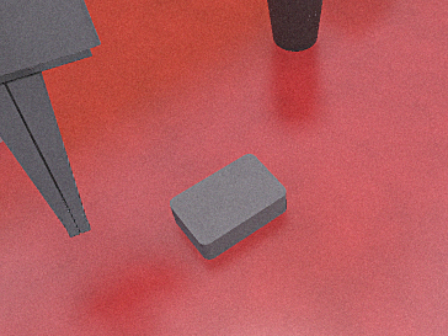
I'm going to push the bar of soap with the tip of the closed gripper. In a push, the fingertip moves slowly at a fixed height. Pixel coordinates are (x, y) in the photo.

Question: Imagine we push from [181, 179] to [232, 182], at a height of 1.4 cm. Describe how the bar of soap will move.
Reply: It slides, and turns clockwise by about 20° (seen from above).
